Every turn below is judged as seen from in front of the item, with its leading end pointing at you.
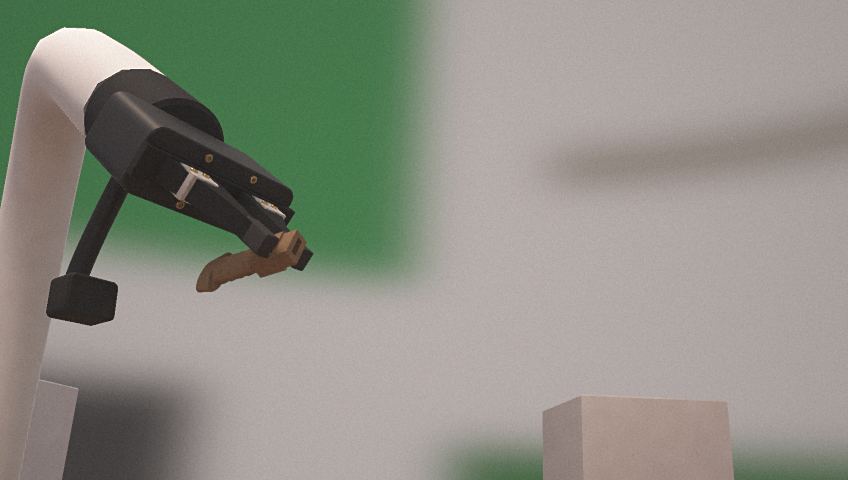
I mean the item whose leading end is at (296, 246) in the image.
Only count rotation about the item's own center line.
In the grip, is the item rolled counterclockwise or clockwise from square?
Clockwise
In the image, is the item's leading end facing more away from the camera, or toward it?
Toward
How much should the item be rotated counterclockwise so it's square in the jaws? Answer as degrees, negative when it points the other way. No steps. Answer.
30
